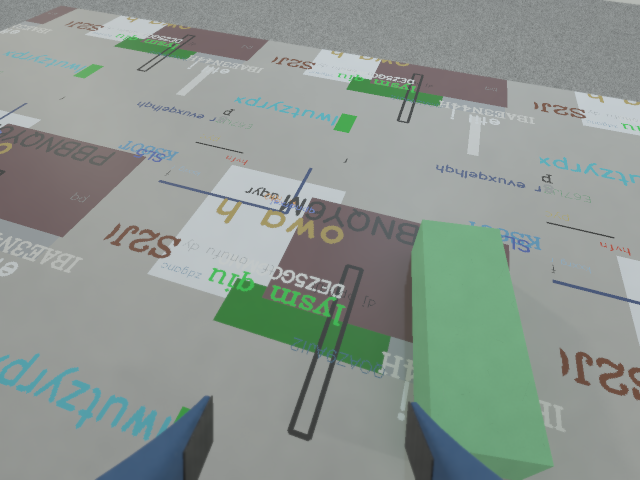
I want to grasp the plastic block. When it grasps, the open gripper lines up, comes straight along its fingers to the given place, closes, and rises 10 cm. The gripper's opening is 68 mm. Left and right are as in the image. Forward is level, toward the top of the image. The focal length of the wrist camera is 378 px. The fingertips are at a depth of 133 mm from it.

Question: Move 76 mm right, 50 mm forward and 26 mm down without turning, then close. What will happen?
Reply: It's held firmly, and lifts cleanly.

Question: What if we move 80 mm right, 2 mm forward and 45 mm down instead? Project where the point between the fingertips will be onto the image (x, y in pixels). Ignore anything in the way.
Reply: (486, 448)

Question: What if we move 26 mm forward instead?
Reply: (311, 352)

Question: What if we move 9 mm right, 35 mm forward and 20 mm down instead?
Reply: (331, 350)

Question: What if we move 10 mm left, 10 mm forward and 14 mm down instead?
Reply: (284, 403)

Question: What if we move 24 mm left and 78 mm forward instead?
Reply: (262, 250)

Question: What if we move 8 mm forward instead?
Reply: (310, 397)
